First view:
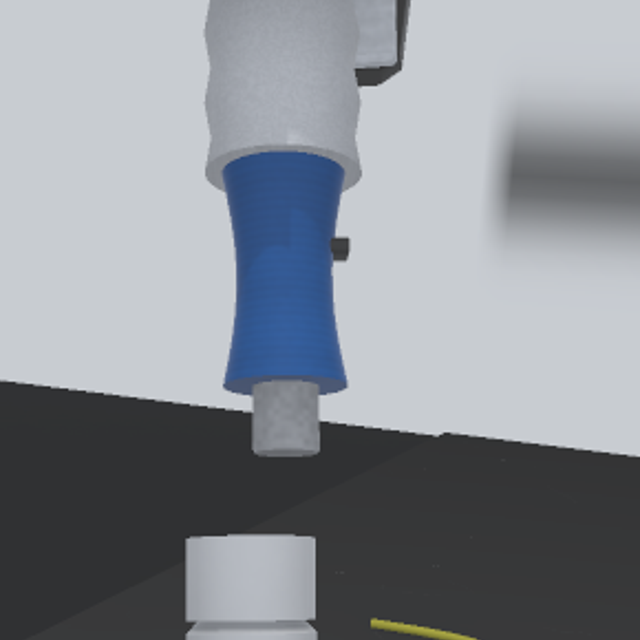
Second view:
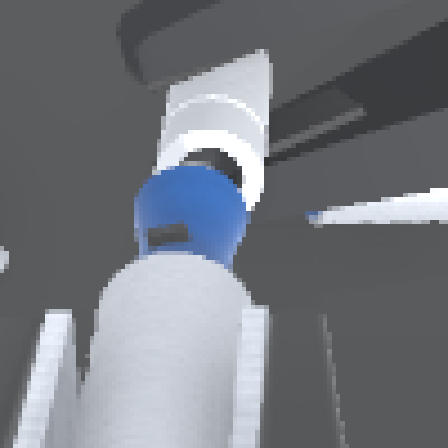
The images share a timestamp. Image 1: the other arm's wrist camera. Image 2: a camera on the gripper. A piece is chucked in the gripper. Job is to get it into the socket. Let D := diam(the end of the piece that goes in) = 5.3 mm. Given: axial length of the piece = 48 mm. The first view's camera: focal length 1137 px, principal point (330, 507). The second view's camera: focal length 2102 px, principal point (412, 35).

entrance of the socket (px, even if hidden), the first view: (250, 538)
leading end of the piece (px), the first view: (286, 453)
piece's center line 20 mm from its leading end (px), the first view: (283, 204)
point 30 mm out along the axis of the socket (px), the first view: (247, 163)
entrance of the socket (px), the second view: (209, 178)
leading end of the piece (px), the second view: (194, 186)
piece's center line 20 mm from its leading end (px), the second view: (178, 305)
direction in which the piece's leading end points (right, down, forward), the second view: [-0.03, -0.41, 0.91]
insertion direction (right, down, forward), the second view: [-0.03, -0.41, 0.91]
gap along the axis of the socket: 6.7 mm
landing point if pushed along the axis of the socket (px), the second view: (199, 151)
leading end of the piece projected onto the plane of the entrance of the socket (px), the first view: (287, 538)
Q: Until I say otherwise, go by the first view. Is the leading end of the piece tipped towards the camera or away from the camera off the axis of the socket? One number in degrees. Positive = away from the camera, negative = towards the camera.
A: 0
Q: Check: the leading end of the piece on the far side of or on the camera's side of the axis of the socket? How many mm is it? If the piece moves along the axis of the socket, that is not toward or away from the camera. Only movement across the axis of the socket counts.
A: far side, 0.3 mm
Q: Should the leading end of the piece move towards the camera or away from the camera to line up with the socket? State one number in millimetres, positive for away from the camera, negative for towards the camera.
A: -0.3
